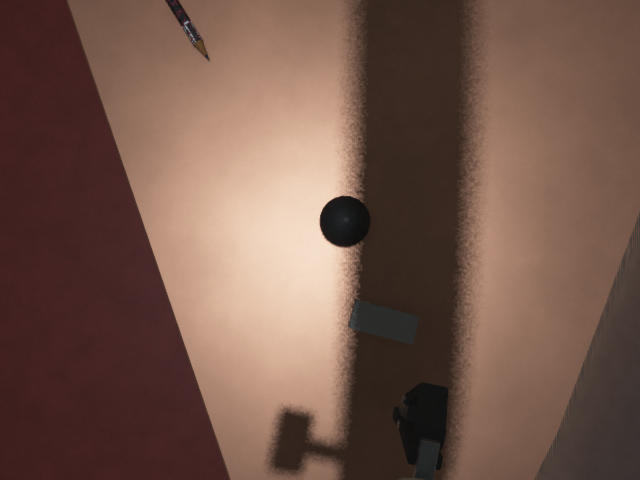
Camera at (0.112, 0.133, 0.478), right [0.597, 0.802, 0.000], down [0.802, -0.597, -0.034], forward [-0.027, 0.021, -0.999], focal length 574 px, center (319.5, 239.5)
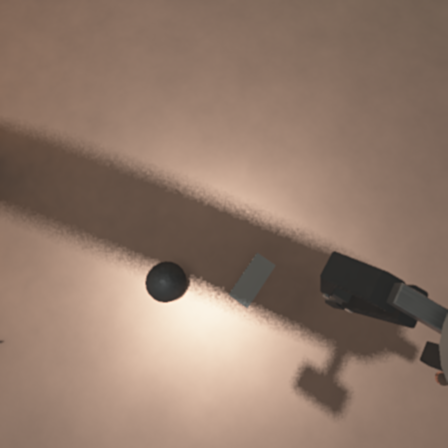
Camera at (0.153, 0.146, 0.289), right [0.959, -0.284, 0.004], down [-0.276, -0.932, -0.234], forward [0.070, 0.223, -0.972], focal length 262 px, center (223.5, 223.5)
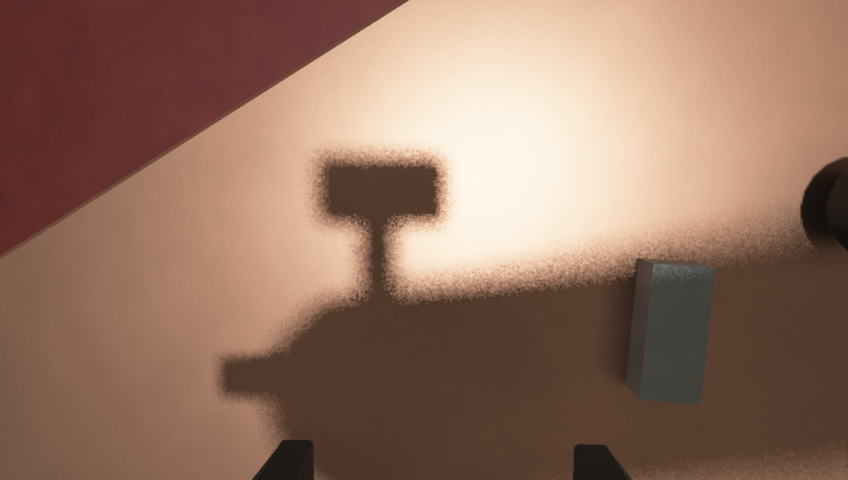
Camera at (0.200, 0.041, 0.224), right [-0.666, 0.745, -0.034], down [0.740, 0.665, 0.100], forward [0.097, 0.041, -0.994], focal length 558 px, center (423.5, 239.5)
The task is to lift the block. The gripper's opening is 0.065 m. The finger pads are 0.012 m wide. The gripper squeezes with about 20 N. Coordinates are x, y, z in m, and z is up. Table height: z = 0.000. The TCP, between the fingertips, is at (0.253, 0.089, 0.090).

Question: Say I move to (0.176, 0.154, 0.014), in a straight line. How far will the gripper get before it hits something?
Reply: All the way

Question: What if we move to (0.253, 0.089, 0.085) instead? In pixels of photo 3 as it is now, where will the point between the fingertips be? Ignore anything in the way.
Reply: (442, 460)

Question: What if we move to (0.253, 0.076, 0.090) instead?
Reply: (404, 436)

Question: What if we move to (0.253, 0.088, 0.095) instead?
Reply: (439, 478)

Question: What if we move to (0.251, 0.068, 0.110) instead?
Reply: (375, 446)
